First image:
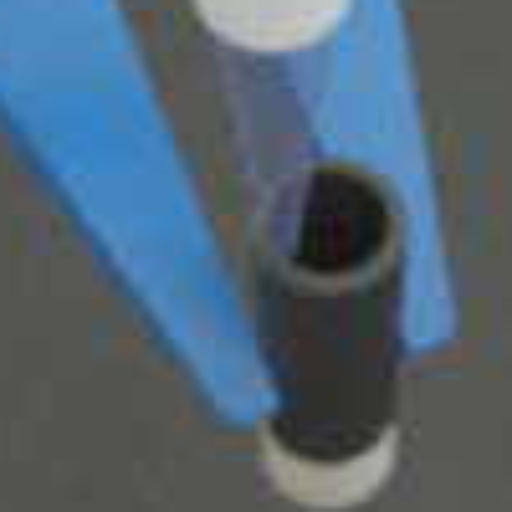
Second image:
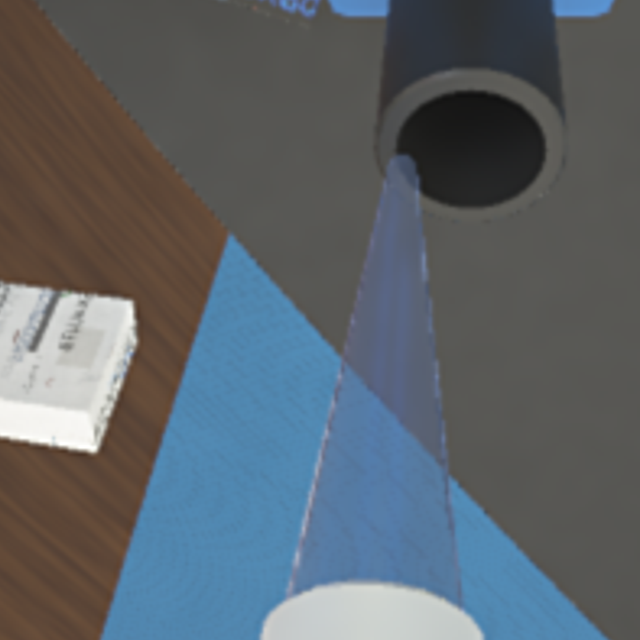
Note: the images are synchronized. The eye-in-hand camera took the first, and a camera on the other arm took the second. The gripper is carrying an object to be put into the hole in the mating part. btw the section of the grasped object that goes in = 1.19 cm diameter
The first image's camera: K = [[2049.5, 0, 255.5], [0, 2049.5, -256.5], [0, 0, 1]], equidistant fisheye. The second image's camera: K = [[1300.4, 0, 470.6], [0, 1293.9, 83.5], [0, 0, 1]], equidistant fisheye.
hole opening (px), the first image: [329, 221]
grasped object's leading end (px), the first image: [282, 251]
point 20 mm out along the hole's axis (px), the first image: [329, 126]
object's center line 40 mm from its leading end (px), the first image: [275, 46]
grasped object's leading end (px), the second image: [402, 165]
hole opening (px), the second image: [471, 151]
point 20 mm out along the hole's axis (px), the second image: [471, 306]
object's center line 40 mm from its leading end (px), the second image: [379, 524]
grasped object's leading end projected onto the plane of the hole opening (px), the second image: [402, 164]
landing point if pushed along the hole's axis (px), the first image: [282, 252]
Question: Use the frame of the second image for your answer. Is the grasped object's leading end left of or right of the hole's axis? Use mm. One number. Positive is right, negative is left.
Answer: -6.2
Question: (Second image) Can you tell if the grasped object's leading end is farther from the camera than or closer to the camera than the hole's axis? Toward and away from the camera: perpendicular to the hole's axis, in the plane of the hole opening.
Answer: farther
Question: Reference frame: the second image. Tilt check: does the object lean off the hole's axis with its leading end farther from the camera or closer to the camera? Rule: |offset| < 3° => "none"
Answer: none
